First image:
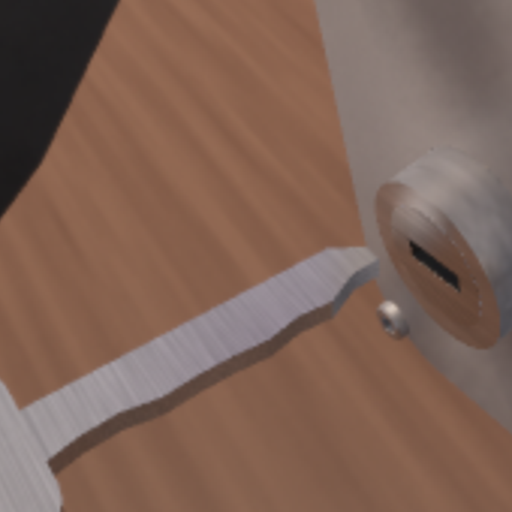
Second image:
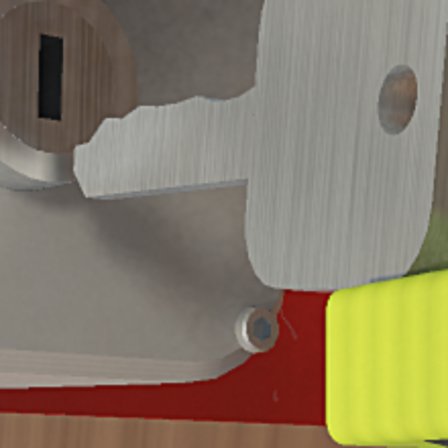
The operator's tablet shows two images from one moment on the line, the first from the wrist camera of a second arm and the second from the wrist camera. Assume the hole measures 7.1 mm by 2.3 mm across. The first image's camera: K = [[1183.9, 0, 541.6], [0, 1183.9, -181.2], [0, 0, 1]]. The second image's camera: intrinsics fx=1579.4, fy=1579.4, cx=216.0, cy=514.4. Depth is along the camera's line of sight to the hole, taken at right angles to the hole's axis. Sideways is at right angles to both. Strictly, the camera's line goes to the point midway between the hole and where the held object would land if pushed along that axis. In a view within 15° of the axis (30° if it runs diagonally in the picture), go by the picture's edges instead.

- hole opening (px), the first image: (434, 265)
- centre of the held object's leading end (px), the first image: (373, 260)
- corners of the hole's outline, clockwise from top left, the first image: (409, 237), (458, 275), (461, 294), (412, 255)
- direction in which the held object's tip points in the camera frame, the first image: [0.76, -0.24, 0.61]
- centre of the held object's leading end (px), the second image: (85, 159)
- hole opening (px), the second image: (50, 77)
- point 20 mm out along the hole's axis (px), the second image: (179, 30)
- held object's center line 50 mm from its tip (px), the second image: (425, 102)
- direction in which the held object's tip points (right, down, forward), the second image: [-0.46, -0.13, 0.88]
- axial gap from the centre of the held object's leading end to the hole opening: 2 mm
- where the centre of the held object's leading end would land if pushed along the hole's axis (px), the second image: (71, 163)
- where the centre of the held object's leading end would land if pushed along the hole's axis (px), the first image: (391, 247)

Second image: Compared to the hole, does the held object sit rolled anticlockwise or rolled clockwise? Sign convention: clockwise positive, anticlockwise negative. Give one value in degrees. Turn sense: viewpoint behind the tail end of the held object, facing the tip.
0

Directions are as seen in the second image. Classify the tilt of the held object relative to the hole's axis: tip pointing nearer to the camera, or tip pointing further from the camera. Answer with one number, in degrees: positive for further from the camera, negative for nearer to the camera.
8

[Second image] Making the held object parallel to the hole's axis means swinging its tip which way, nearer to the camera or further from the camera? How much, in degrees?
nearer, 8 deg

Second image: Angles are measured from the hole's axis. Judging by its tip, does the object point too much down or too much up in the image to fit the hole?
up

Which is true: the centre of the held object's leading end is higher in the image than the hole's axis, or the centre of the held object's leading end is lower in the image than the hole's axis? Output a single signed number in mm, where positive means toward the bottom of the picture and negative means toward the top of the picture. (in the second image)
7

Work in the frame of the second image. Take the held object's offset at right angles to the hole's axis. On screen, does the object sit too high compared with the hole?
No
